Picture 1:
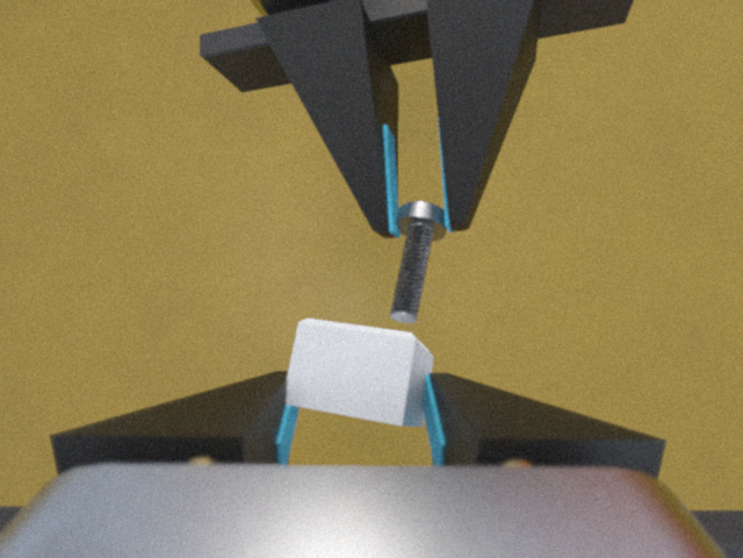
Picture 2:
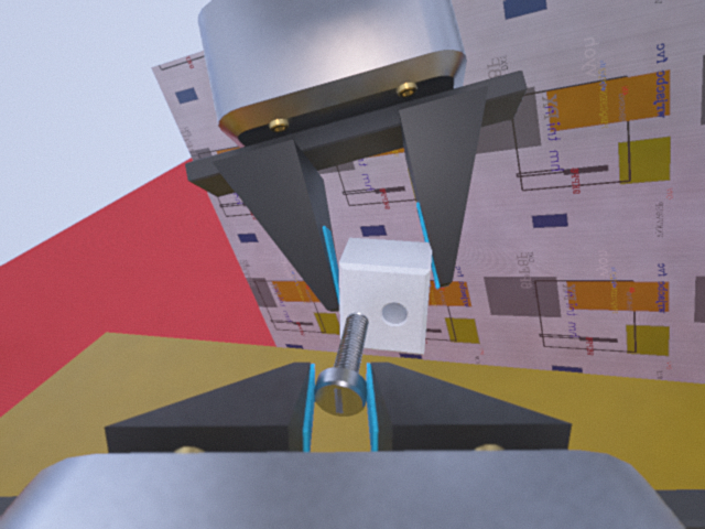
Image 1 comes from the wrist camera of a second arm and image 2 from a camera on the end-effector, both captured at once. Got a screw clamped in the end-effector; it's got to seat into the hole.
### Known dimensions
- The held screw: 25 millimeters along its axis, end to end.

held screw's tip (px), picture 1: (403,318)
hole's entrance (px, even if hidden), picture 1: (358,334)
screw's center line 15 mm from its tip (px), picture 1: (415,253)
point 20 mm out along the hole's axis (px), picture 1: (375,243)
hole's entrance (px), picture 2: (394,314)
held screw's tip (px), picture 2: (357,320)
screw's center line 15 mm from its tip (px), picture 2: (347,365)
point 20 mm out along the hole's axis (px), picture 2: (385,363)
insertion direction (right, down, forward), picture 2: [0.17, -0.46, 0.87]
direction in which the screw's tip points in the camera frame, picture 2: [0.17, -0.58, 0.80]
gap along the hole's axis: 4 mm
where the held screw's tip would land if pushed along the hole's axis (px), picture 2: (360,311)
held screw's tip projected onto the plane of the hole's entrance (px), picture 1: (399,339)
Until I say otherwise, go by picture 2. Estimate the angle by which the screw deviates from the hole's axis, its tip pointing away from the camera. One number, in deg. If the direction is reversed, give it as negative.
-8
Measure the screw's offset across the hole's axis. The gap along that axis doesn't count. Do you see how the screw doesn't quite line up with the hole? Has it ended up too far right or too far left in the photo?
It's ended up too far left.
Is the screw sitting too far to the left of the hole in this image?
Yes
